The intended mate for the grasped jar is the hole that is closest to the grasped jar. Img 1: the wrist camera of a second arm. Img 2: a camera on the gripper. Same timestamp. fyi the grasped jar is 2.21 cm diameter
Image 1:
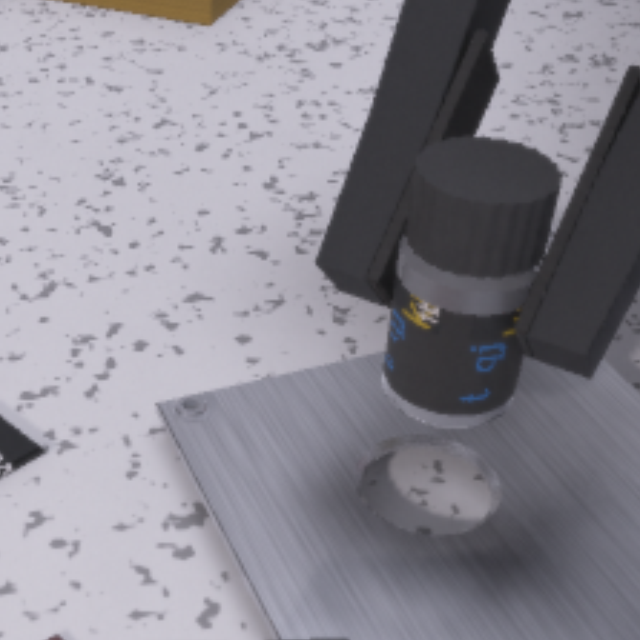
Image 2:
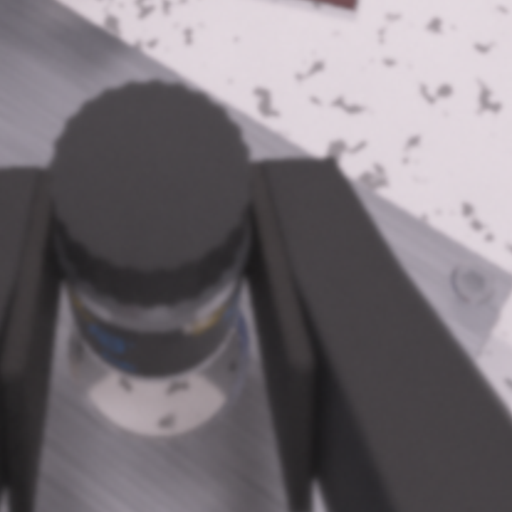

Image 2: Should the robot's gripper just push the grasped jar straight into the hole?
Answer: Yes. It's lined up and straight, so guide it straight in.
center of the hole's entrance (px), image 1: [427, 482]
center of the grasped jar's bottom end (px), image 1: [445, 394]
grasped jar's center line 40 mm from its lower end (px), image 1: [485, 181]
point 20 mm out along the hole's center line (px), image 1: [442, 398]
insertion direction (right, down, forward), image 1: [-0.02, 0.75, 0.66]
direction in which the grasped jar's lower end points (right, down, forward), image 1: [-0.03, 0.75, 0.67]
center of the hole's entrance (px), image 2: [159, 346]
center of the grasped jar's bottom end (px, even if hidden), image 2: [155, 300]
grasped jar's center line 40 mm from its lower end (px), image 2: [150, 178]
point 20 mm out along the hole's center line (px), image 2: [158, 303]
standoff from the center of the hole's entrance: 21.1 mm
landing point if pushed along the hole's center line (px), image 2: [156, 345]
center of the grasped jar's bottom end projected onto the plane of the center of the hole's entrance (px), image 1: [429, 483]

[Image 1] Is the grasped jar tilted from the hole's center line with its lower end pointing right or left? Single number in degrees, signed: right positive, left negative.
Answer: 0

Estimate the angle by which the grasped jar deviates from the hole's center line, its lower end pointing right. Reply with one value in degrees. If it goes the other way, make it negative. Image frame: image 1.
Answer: 0
